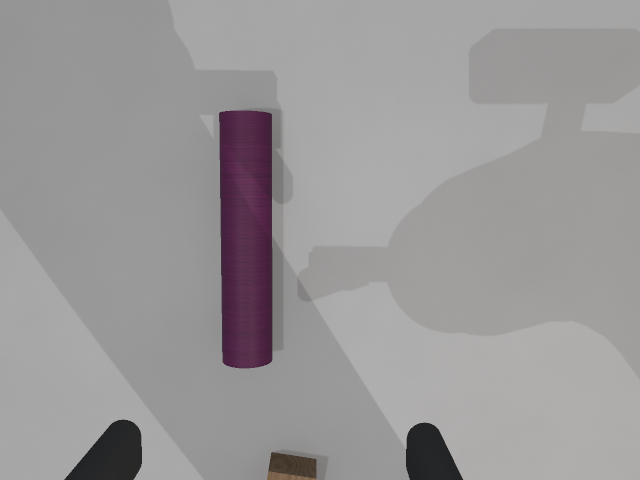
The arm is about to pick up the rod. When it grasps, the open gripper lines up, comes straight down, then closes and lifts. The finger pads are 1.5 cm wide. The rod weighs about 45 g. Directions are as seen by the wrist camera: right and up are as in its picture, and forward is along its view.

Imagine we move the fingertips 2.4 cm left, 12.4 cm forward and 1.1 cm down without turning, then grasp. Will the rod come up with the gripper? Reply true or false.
false

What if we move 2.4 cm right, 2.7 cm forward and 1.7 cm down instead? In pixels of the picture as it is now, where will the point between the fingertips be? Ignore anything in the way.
(359, 472)
